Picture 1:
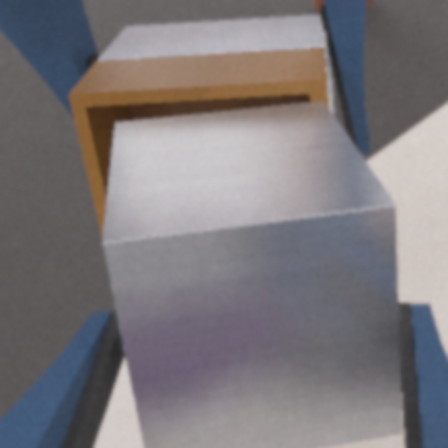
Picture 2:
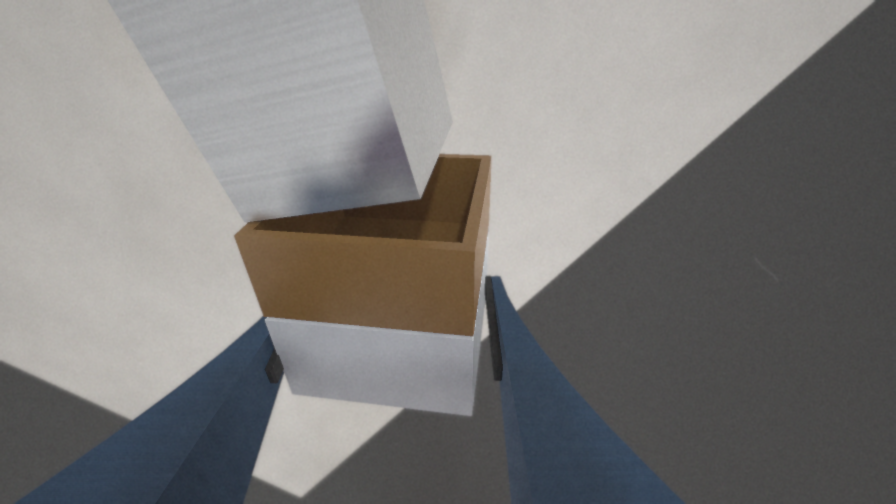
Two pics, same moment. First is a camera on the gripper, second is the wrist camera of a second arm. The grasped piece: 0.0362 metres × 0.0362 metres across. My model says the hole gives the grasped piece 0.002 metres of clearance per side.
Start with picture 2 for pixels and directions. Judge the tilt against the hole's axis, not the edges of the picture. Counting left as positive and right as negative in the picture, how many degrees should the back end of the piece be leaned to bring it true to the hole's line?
-12°
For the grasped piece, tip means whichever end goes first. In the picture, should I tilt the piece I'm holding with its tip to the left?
Yes
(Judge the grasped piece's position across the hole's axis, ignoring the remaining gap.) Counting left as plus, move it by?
-4.6 mm
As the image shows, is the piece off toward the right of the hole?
No
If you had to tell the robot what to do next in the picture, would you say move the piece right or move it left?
I'd say move it right.
